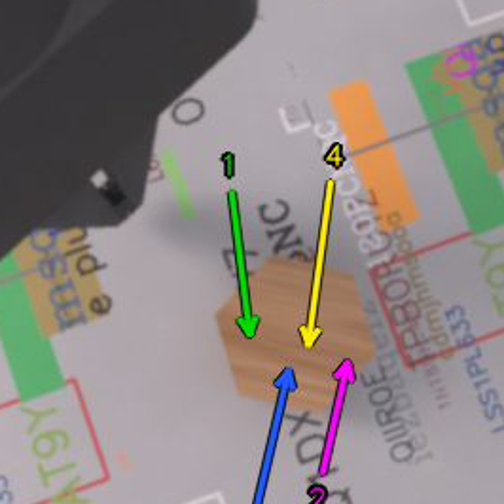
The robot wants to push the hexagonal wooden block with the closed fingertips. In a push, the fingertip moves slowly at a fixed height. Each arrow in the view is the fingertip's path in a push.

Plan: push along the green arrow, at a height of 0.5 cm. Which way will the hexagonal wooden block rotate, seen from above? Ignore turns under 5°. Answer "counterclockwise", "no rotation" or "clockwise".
counterclockwise
